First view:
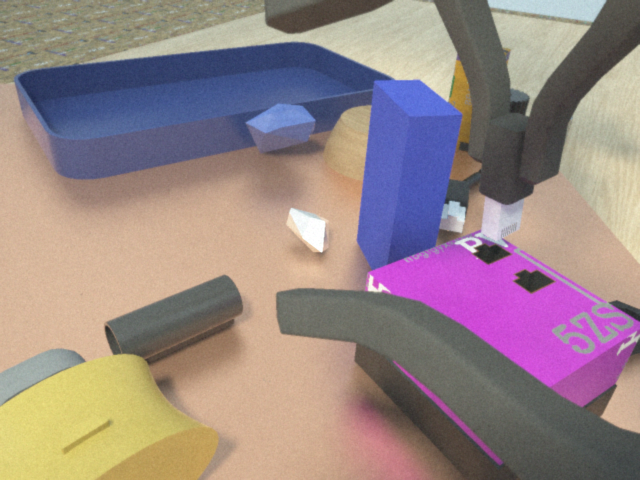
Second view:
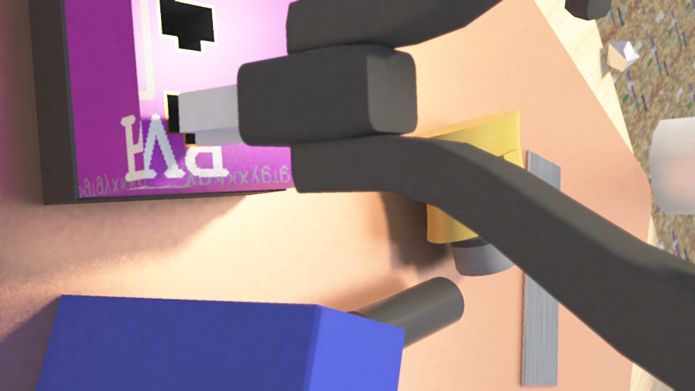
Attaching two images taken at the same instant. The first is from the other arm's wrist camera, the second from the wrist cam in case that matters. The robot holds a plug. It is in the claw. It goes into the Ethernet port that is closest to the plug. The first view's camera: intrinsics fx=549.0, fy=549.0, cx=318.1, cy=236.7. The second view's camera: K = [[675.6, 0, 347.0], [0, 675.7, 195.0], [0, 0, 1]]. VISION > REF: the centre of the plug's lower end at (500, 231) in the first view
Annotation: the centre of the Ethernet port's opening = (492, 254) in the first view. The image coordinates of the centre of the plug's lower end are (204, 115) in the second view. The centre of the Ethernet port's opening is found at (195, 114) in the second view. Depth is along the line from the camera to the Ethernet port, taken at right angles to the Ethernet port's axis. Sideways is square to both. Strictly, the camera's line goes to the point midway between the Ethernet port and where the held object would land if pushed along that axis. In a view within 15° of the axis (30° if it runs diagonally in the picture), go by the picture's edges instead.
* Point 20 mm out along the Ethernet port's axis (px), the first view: (506, 203)
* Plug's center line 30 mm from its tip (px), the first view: (511, 150)
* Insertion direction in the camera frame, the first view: [-0.05, 0.84, 0.55]
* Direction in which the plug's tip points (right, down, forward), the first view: [0.06, 0.84, 0.54]
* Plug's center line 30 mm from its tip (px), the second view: (340, 97)
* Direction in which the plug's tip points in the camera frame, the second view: [-0.80, 0.02, 0.60]
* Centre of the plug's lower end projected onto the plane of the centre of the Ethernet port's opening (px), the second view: (180, 121)
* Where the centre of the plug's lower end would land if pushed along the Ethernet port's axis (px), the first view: (495, 249)
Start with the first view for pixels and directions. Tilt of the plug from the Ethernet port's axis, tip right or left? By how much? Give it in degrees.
Right, 6 deg
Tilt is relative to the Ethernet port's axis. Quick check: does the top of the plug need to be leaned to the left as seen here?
No.
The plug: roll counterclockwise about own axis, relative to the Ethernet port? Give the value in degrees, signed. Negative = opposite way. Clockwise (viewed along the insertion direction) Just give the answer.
0
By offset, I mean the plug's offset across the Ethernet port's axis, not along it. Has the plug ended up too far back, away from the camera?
Yes
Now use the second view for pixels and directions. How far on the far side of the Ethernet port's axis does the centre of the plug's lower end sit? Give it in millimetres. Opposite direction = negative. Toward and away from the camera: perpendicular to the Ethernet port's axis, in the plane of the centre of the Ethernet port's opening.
-4
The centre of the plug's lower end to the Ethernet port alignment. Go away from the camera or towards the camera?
Away
